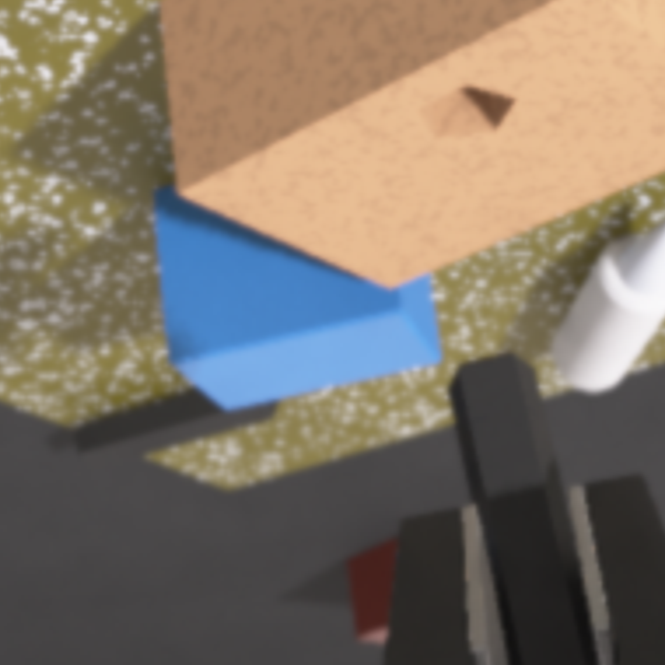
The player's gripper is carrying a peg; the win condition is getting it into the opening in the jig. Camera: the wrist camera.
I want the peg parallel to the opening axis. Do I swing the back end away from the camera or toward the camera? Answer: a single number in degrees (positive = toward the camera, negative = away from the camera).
1.1
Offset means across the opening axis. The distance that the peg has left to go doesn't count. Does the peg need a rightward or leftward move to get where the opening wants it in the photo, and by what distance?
Rightward, 1.7 mm
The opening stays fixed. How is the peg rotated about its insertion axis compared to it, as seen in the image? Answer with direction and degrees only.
clockwise 28.8 degrees
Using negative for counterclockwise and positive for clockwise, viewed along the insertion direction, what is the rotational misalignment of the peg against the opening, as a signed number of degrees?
+28.8°
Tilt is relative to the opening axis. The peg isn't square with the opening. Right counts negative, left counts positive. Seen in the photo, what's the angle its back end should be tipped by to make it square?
4.1°
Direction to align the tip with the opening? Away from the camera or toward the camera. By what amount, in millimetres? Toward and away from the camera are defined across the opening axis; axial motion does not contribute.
away, 4.4 mm
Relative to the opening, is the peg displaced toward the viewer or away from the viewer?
Toward the viewer
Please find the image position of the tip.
x=488, y=368
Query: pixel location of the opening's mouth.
x=466, y=113
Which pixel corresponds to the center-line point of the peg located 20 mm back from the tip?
x=527, y=544
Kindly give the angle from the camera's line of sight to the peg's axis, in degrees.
69.7 degrees
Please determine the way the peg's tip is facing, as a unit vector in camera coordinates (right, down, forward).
[-0.20, -0.95, 0.26]
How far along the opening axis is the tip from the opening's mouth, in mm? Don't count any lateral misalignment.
33.3 mm
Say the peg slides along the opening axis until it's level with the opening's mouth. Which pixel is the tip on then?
x=449, y=95
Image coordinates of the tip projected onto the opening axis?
x=506, y=380
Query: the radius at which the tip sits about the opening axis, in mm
4.7 mm
